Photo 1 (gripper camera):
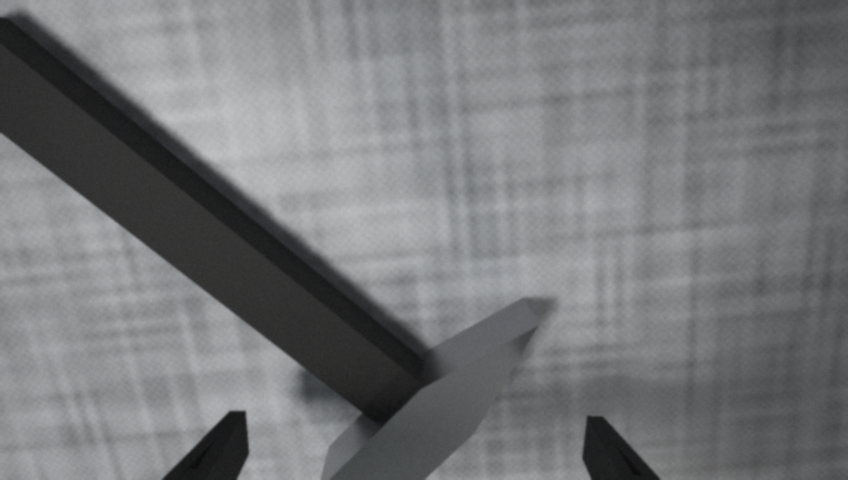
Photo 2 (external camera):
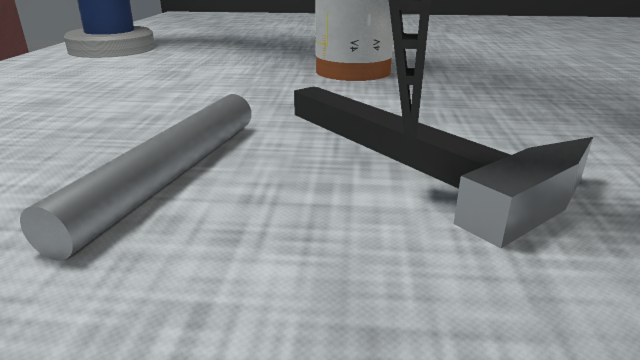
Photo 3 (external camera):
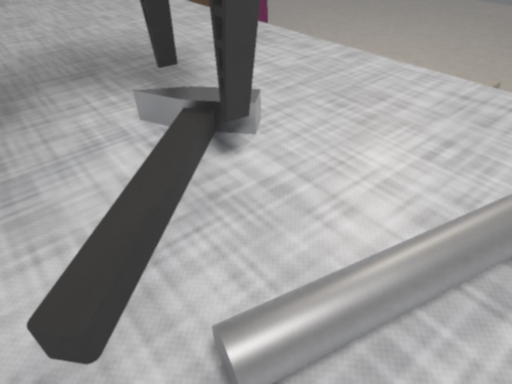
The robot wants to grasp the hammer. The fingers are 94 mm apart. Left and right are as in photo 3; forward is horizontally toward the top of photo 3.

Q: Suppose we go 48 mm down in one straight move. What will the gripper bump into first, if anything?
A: The table
